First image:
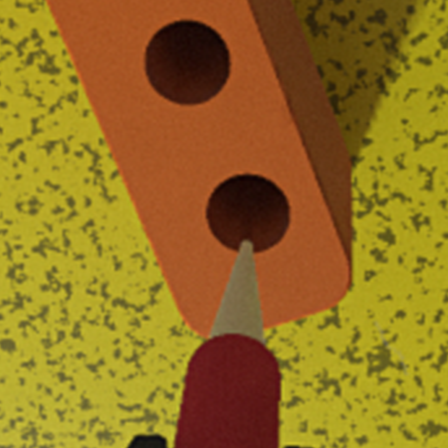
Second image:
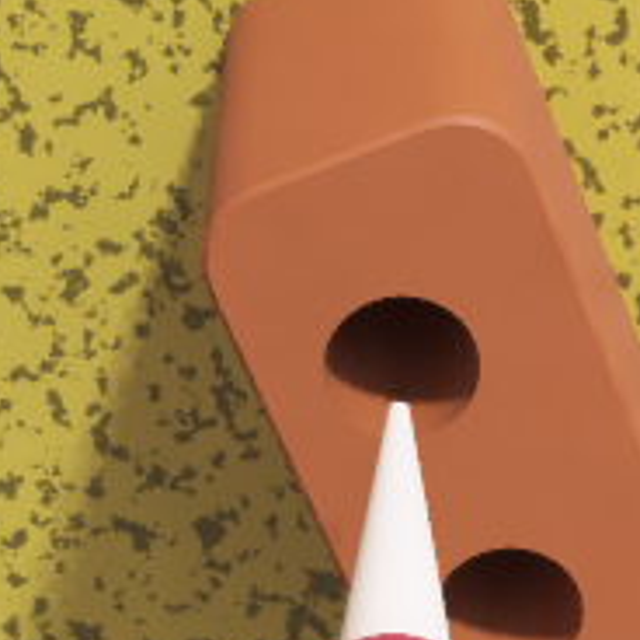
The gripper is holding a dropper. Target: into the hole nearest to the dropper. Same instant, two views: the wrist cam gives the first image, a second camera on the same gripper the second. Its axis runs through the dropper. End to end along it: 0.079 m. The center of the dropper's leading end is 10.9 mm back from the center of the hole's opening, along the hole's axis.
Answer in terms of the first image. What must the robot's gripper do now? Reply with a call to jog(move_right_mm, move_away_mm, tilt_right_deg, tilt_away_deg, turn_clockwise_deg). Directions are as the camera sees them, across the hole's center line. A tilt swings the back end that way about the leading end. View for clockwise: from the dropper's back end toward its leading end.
jog(-0.7, -1.2, -2, 0, 0)
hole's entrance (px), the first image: [248, 214]
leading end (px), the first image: [246, 246]
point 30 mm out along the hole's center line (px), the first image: [233, 285]
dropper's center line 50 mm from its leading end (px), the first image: [231, 398]
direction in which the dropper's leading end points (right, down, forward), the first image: [0.08, -0.32, 0.94]
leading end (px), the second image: [398, 411]
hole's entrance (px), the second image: [401, 368]
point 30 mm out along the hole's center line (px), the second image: [411, 540]
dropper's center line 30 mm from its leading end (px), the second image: [395, 598]
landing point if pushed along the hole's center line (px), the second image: [395, 354]
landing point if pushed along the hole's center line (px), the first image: [251, 222]
